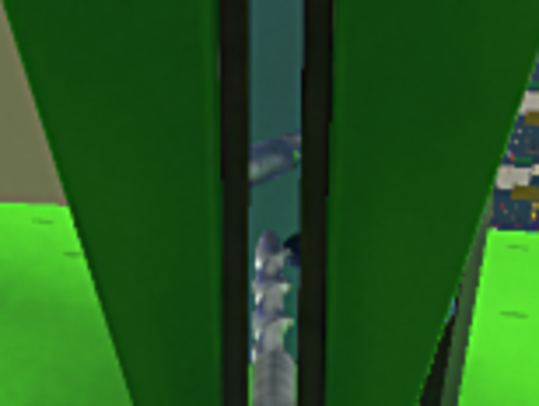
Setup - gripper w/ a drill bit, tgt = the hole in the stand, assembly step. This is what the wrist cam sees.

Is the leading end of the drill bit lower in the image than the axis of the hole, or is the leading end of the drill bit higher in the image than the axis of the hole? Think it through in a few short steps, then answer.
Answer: Leading end at x=274, y=245, hole at x=300, y=250
Gap along the axis ≈ 11.6 mm
Pushed straight in, it lands at x=303, y=228
Its miss has a component of 22.4 px up in the image
Scale that way ≈ 10.81 px/mm
Offset = 22.4 / 10.81 = 2.1 mm
So: higher

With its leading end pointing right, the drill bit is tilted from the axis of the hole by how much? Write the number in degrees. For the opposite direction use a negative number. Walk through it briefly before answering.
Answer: Leading end at x=274, y=245
30 mm back along its center line: x=272, y=381
If it were straight, that would be at x=173, y=303
The difference has a component of 97.3 px right
At about 13.93 px/mm, that's 97.3 / 13.93 = 7.0 mm
Its tail end leans asin(7.0 / 30) = 13° that way, so its leading end points left
So: -13

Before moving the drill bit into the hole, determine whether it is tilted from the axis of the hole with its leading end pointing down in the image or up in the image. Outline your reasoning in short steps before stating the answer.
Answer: Leading end at x=274, y=245
30 mm back along its center line: x=272, y=381
If it were straight, that would be at x=173, y=303
The difference has a component of 74.9 px down in the image
At about 14.09 px/mm, that's 74.9 / 14.09 = 5.3 mm
Its tail end leans asin(5.3 / 30) = 10° that way, so its leading end points up in the image
So: up

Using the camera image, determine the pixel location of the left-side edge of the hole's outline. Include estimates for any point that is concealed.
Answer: x=282, y=249

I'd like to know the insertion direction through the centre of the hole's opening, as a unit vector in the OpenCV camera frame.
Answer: [0.37, -0.28, 0.89]

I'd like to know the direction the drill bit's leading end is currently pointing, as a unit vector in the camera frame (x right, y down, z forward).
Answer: [0.13, -0.46, 0.88]

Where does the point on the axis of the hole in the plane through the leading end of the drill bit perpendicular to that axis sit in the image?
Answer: x=270, y=269
